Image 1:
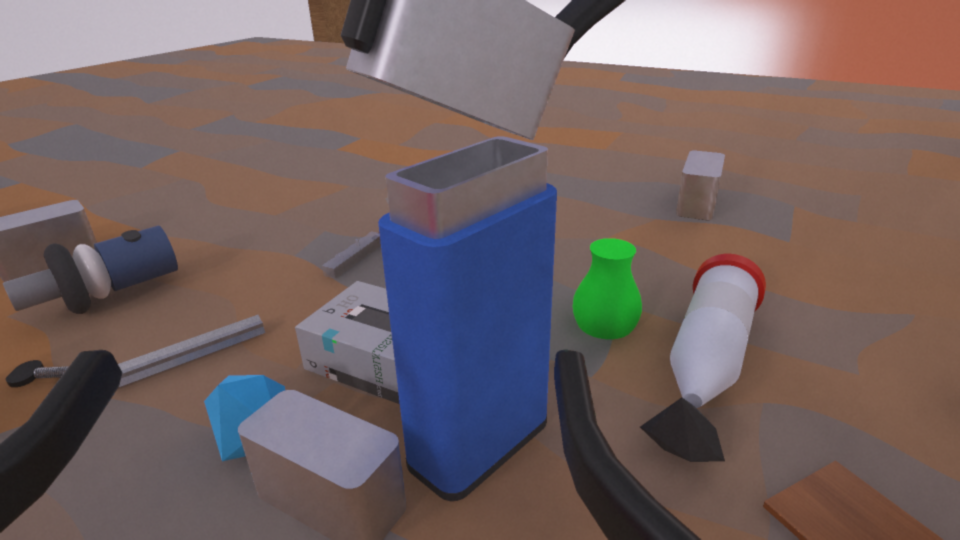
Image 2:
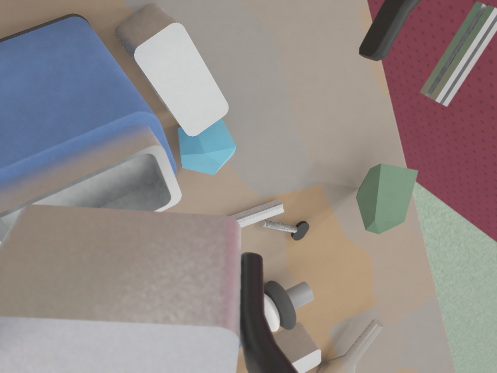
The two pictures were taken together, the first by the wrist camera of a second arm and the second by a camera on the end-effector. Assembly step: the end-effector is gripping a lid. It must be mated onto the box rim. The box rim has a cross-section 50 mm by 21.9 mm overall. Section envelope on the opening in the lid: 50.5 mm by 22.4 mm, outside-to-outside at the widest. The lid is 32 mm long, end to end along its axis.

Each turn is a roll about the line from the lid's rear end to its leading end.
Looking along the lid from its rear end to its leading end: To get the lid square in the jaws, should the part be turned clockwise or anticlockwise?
Anticlockwise
